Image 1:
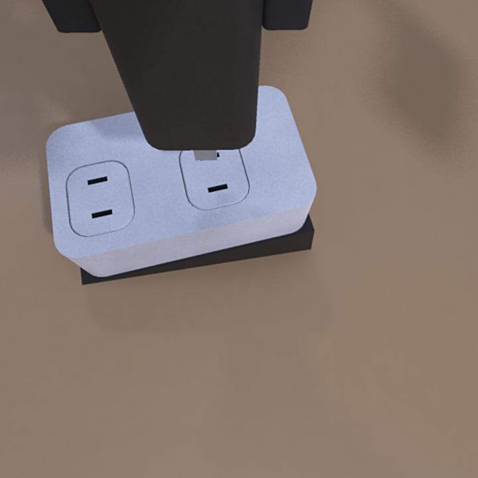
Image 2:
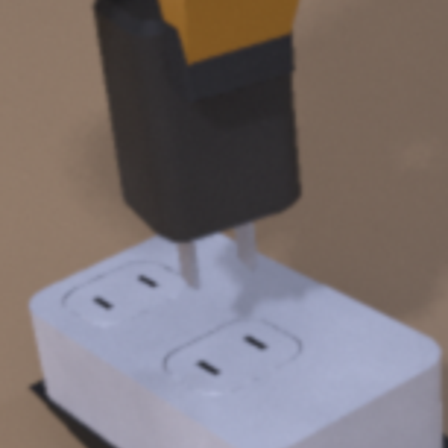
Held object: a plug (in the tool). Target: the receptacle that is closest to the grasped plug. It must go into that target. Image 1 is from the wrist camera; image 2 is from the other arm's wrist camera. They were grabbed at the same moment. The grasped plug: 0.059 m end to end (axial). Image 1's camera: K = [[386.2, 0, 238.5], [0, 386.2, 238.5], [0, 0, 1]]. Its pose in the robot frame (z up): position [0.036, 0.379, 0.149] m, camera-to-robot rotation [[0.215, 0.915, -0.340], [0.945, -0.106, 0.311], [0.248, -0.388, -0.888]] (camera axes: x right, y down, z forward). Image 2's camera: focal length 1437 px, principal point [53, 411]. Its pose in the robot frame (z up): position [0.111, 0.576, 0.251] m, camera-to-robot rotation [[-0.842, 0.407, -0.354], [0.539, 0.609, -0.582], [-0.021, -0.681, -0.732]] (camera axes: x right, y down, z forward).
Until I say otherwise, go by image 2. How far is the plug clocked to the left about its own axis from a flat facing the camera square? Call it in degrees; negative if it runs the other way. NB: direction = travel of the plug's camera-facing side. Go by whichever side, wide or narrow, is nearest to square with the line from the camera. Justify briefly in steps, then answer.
Across its tip, its midline runs from [187, 284] to [251, 263]
Square to the camera, that would run from [184, 278] to [254, 269]
So it's rolled about 22° to the right
Answer: -22

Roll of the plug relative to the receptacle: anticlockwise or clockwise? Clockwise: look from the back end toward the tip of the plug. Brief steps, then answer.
Across its tip, its midline runs from [187, 284] to [251, 263]
Matched to the receptacle, that would run from [191, 287] to [247, 260]
So it's rolled about 13° clockwise
Answer: Clockwise

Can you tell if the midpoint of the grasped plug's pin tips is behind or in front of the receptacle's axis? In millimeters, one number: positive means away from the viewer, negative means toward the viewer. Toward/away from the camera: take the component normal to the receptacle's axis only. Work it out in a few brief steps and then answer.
Image 2: tip at [219, 274], receptacle at [232, 355]
Image 1: tip at [206, 140], receptacle at [213, 172]
Let g be the gap along the axis, d the offset away from image 2's camera, and s the offset to the right in image 2
s ≈ -0.6 mm
In image 2 it looks 16.6 mm out along the axis: 0.84 g + 0.54 d = 16.6
In image 1 it looks -0.8 mm across the axis (right is positive): -0.87 d + 0.49 s = -0.8
Solving: g = 19.4 mm, d = 0.6 mm
Answer: 0.6
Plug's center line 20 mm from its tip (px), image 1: [199, 93]
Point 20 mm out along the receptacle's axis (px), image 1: [209, 137]
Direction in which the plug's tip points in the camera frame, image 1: [0.01, 0.34, 0.94]
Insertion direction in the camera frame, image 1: [0.01, 0.34, 0.94]
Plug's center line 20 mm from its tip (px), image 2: [209, 185]
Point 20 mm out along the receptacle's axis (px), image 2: [222, 272]
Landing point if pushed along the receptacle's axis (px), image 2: [229, 354]
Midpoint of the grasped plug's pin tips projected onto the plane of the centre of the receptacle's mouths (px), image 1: [211, 172]
